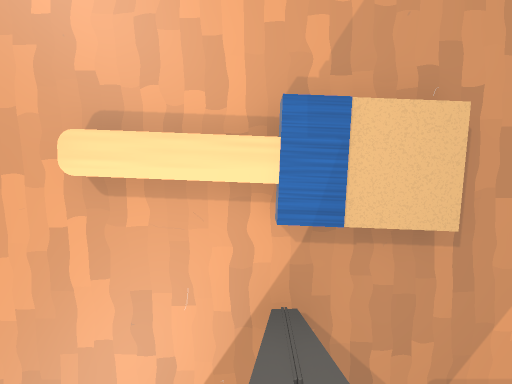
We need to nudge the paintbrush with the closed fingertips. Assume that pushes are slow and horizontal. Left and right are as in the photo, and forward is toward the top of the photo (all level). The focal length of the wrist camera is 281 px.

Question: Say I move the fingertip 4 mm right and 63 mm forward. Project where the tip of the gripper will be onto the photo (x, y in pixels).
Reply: [295, 172]

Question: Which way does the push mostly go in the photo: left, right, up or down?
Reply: up

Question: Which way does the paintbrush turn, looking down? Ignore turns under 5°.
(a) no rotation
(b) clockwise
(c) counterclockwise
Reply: a

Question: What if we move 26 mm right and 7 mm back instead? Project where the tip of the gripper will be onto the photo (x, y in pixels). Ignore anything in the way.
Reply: [344, 335]

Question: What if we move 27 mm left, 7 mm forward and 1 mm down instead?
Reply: [222, 303]
